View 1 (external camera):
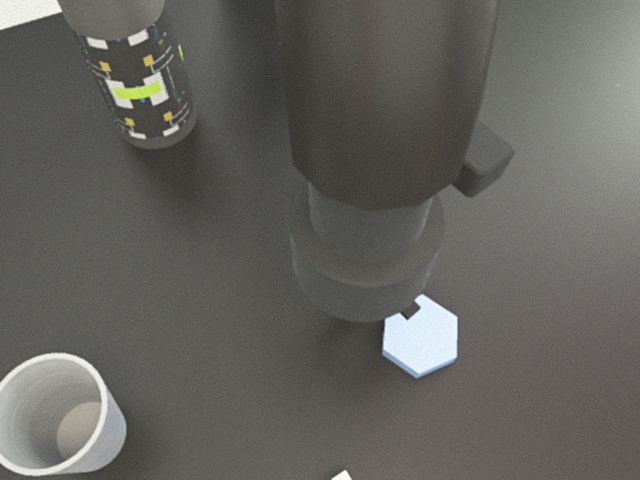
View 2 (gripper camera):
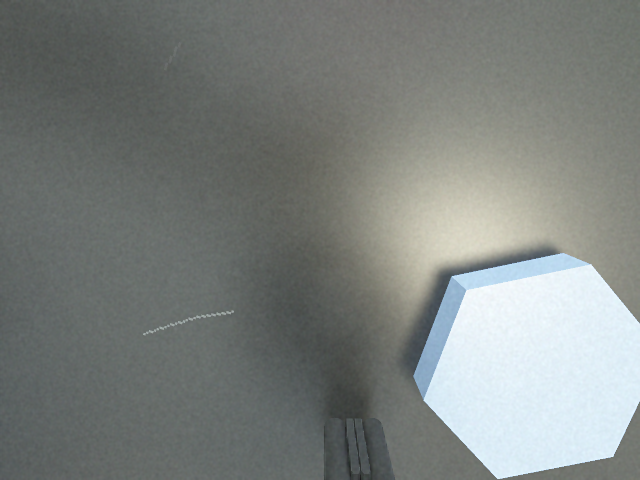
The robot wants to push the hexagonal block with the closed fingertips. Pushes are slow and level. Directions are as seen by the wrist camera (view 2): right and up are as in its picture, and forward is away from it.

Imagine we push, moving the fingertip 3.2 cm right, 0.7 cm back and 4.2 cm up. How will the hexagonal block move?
It slides, and turns clockwise by about 45° (seen from above).

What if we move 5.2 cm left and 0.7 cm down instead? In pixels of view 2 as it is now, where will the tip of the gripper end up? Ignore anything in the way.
(151, 476)
